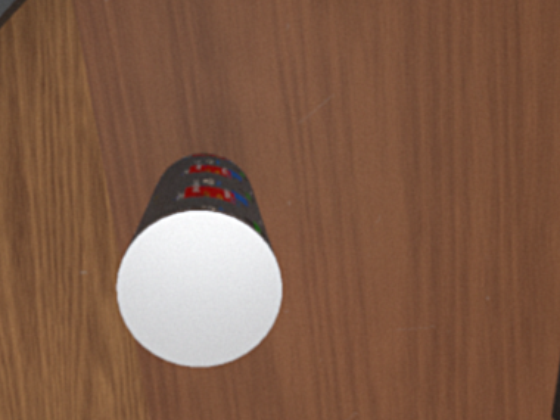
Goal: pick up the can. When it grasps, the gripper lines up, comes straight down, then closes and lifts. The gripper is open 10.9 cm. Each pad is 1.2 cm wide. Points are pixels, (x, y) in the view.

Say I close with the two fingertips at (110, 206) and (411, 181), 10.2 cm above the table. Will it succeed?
No
